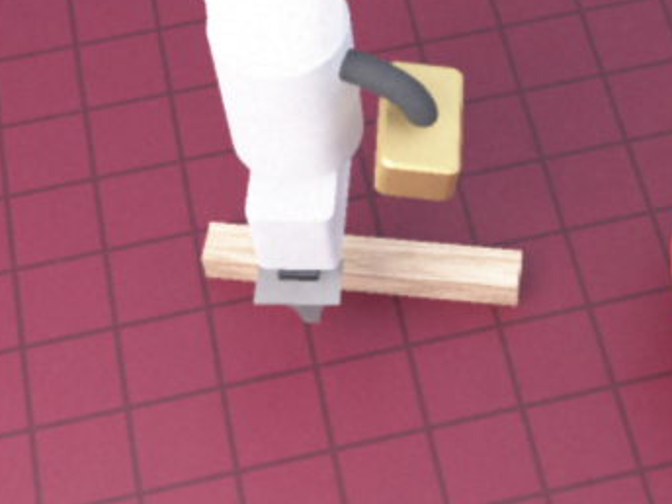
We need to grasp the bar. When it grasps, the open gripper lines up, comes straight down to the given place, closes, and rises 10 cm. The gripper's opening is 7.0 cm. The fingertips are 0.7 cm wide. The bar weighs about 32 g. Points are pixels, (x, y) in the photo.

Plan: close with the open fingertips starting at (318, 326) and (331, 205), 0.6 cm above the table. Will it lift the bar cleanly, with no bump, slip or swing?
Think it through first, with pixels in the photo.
Way in: clear.
The fingers overlap it by 1.1 cm from their tips.
Width at the pads: 2.0 cm
Once gripped, the pads press on it head-on.
Weight: about 32 g
Center of mass: (362, 263), 1.9 cm horizontally from the middle of where it's gripped
The pads can hold that.
Answer: Yes
